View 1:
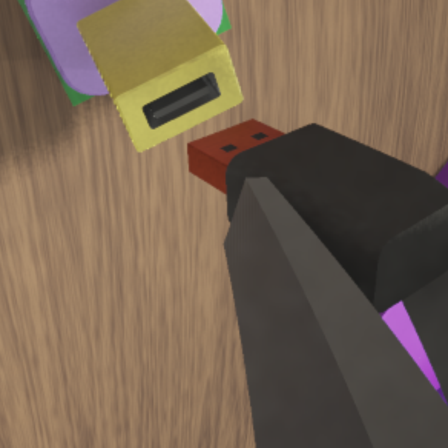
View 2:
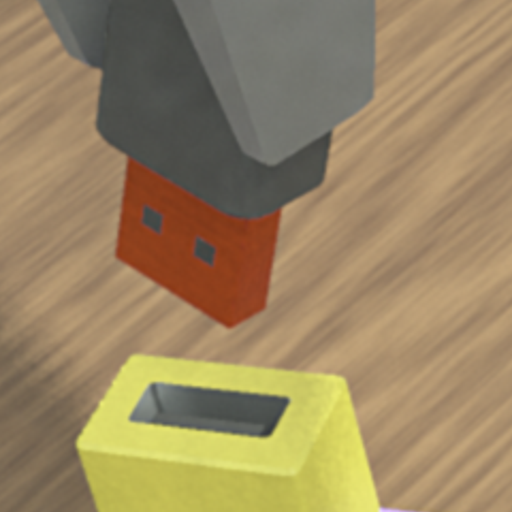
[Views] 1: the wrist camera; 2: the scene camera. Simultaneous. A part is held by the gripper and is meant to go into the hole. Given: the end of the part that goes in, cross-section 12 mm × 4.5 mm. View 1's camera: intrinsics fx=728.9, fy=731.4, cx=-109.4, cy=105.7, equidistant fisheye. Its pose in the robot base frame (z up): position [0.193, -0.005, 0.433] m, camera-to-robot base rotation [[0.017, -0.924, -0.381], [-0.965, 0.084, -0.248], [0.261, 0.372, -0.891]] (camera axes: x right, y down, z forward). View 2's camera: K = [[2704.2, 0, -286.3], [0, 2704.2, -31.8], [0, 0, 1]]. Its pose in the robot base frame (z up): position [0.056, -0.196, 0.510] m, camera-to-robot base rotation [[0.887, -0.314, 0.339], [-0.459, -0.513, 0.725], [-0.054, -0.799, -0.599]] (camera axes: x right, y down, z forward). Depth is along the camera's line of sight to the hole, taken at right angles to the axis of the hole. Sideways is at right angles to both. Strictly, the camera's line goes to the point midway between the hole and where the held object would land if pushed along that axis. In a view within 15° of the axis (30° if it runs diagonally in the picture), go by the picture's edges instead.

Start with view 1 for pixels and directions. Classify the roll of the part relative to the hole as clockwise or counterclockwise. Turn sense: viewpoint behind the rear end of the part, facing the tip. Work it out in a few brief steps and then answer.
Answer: Across its tip, its midline runs from [220, 129] to [222, 159]
Matched to the hole, that would run from [216, 132] to [226, 156]
So it's rolled about 18° clockwise
So: clockwise

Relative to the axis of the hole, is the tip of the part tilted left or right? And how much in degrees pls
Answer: 19° left

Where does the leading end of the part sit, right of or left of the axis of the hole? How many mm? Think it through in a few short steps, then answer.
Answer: Tip at [221, 144], hole at [182, 101]
Gap along the axis ≈ 12.9 mm
Pushed straight in, it lands at [190, 96]
Its miss has a component of 9.8 px right
Scale that way ≈ 6.37 px/mm
Offset = 9.8 / 6.37 = 1.5 mm
So: 1.5 mm right

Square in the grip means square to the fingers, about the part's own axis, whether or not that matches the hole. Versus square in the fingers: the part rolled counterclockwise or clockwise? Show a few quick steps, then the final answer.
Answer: Across its tip, its midline runs from [220, 129] to [222, 159]
Square in the fingers, that would run from [223, 129] to [219, 159]
So it's rolled about 13° counterclockwise
So: counterclockwise
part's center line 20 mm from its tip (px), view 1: [314, 195]
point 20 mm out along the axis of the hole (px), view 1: [229, 179]
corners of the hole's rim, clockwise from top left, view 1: [140, 106], [213, 70], [221, 95], [151, 130]
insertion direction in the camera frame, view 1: [0.00, -0.53, 0.85]
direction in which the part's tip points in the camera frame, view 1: [-0.20, -0.26, 0.95]
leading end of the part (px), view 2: [188, 284]
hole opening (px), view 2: [208, 409]
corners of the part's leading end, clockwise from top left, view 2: [112, 258], [150, 237], [267, 310], [229, 332]
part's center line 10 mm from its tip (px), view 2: [204, 178]
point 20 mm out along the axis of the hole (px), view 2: [149, 210]
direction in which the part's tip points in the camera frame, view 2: [-0.03, 0.86, 0.50]
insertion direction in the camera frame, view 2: [0.31, 0.84, 0.44]
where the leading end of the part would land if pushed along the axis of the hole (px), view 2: [226, 411]
